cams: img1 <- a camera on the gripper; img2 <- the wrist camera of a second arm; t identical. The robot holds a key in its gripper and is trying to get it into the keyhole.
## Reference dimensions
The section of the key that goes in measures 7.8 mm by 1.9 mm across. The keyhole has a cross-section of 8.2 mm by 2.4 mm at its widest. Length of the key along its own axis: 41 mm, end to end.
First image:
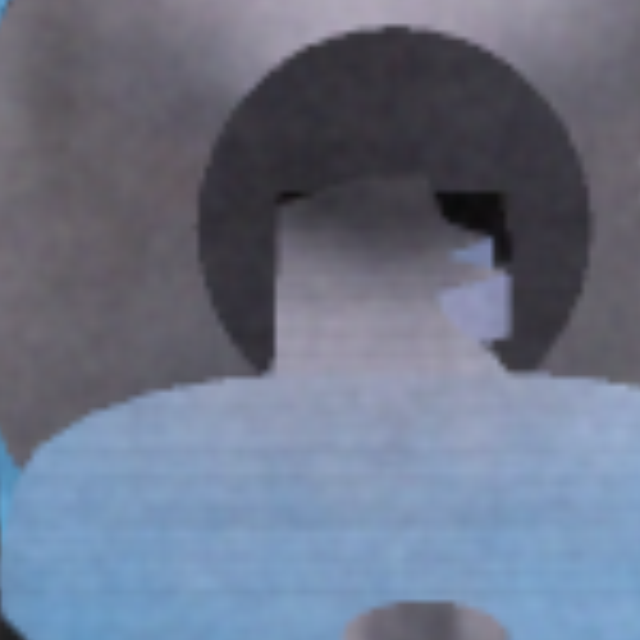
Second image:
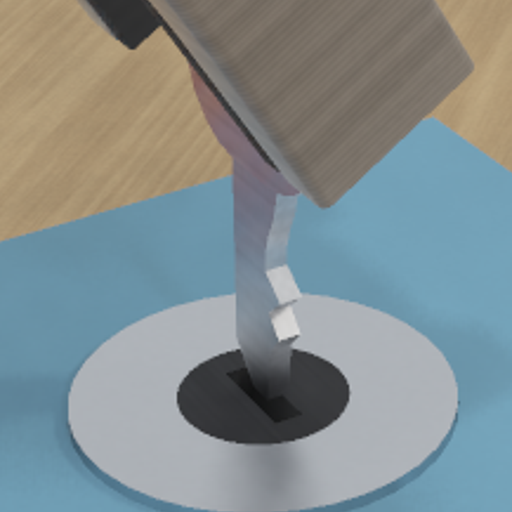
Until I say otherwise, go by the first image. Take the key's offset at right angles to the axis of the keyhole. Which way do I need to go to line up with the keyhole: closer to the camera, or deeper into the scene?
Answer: Deeper into the scene.
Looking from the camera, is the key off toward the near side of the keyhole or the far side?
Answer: Near side
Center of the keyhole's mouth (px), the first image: (394, 226)
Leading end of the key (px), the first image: (392, 205)
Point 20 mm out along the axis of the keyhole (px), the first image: (409, 453)
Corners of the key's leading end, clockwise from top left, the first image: (358, 177), (425, 177), (426, 234), (358, 234)
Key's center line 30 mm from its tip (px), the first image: (417, 578)
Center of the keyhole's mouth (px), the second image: (263, 394)
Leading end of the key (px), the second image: (271, 389)
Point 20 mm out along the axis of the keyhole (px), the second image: (258, 169)
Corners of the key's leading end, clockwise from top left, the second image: (253, 386), (274, 378), (289, 392), (267, 400)
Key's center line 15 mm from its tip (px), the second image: (268, 222)
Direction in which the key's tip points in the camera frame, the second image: [0.00, 0.95, 0.32]
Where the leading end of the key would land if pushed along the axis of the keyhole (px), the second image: (271, 391)
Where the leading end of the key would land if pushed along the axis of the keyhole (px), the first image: (392, 204)
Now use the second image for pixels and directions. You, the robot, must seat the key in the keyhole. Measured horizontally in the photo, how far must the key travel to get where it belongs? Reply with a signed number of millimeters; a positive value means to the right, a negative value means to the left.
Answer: -0.6 mm
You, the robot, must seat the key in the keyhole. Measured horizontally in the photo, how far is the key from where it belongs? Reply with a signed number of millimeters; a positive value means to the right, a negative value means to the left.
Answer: +0.6 mm
